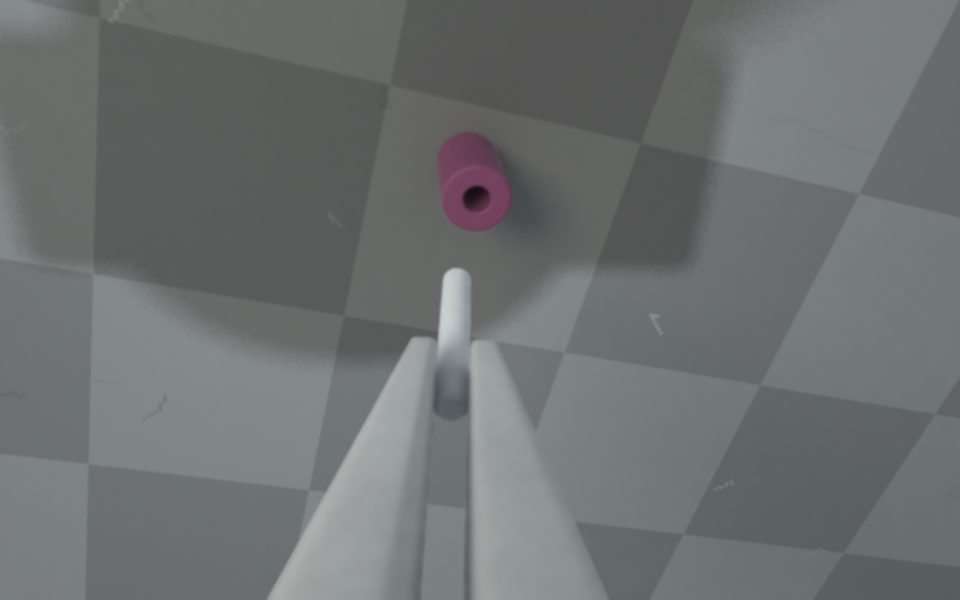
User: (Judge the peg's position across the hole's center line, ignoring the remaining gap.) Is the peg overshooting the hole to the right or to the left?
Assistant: left
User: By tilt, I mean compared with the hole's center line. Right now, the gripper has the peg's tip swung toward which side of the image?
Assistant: Right
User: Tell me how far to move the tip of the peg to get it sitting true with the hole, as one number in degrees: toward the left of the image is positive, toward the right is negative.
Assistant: 5°
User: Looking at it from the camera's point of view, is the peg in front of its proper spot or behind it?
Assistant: behind
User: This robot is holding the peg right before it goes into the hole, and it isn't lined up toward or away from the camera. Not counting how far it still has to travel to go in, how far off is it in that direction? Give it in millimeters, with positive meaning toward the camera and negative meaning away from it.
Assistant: -8.3 mm
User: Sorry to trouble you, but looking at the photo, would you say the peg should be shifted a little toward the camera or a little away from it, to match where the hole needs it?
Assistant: toward
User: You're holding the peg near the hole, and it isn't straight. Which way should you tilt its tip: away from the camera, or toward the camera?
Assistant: toward
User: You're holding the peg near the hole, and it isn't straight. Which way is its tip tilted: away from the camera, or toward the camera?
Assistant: away
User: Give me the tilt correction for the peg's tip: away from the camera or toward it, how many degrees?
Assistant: Toward the camera, 2°
